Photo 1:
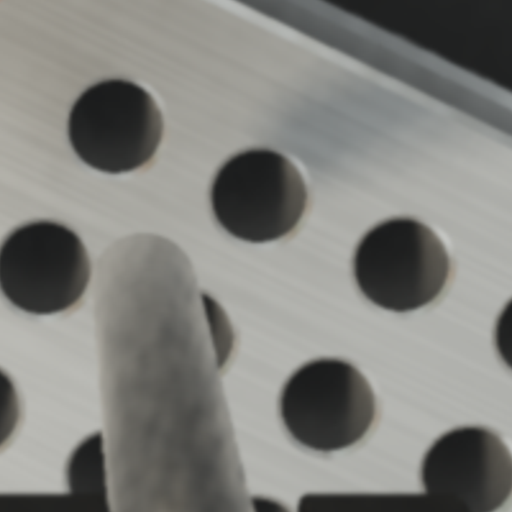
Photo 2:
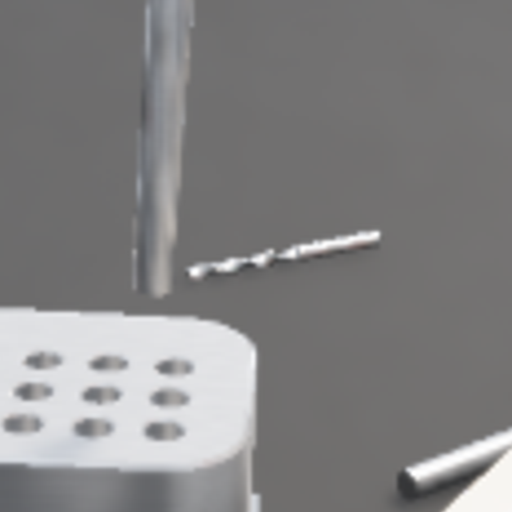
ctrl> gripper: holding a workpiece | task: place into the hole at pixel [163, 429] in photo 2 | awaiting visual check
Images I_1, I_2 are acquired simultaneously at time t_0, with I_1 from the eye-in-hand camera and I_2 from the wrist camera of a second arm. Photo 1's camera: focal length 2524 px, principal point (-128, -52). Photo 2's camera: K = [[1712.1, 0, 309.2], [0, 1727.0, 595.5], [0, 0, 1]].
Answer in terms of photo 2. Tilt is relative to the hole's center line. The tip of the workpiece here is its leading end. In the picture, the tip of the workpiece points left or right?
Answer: left

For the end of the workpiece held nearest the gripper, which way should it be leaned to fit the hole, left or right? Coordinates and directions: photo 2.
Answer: left

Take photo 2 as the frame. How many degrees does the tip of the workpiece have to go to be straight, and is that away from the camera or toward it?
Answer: 2°, away from the camera

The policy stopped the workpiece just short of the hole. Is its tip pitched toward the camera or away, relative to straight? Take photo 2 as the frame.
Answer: Its tip is pitched toward the camera.

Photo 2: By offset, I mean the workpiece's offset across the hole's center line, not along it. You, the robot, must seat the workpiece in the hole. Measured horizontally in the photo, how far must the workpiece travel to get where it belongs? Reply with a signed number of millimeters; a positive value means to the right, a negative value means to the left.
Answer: +1.6 mm

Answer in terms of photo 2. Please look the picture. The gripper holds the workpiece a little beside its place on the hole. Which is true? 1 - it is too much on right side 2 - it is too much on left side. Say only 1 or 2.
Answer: 2

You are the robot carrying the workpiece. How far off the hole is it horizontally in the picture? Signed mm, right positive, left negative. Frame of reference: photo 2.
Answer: -1.6 mm

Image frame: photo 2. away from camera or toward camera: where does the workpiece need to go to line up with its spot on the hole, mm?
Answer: toward camera, 5.2 mm

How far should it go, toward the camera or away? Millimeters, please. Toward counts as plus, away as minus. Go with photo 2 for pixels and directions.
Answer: +5.2 mm

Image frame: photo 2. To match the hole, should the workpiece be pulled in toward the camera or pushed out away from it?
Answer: Pulled in
